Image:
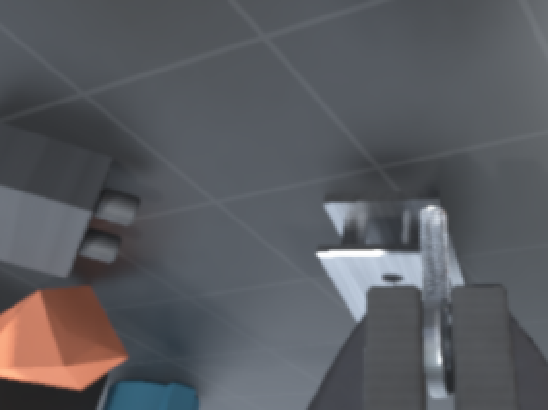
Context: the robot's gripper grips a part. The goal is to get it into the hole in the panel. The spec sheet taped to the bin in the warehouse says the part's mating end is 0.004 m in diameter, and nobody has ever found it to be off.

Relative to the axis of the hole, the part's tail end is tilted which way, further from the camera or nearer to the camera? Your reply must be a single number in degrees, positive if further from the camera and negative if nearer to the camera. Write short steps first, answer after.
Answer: If it were straight, the part would be seen about 61° from end-on
It's seen about 61° from end-on
Its tail end leans 61 - 61 = 0°
So: 0

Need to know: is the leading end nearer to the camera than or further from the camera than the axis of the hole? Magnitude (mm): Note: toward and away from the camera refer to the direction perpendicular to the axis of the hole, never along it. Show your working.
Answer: Leading end at [433, 212], hole at [392, 278]
Gap along the axis ≈ 4.5 mm
Pushed straight in, it lands at [433, 187]
Its miss has a component of 93.3 px nearer to the camera
Scale that way ≈ 2.68 px/mm
Offset = 93.3 / 2.68 = 34.8 mm
So: 34.8 mm nearer

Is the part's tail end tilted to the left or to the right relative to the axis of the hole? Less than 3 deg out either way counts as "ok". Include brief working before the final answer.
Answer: Leading end at [433, 212]
20 mm back along its center line: [438, 348]
If it were straight, that would be at [428, 347]
The difference has a component of 9.5 px to the right
At about 7.5 px/mm, that's 9.5 / 7.5 = 1.3 mm
Its tail end leans asin(1.3 / 20) = 4° that way, so its leading end points to the left
So: right

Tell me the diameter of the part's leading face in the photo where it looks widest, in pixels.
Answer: 26

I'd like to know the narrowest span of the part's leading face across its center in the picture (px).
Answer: 13

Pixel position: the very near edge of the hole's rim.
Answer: [392, 273]

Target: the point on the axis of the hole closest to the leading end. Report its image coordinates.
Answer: [390, 301]
